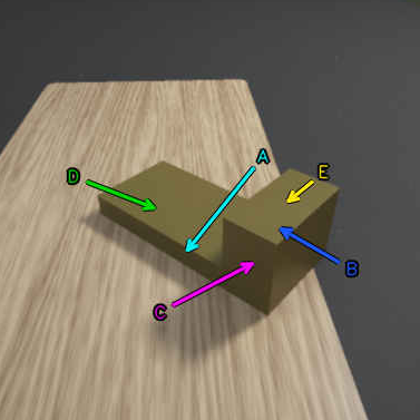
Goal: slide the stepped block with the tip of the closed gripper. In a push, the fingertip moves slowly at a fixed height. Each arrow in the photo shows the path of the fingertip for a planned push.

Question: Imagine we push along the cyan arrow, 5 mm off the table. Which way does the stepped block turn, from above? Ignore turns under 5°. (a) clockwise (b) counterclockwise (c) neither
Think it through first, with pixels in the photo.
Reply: The push goes from (253, 168) to (187, 250).
In the photo, it goes mostly down.
The center of mass is at (228, 225). Projected to the push's height, it's at (227, 239).
The push's line passes left of the center of mass.
Pushing down, left of the center of mass, turns it counterclockwise.
Answer: b
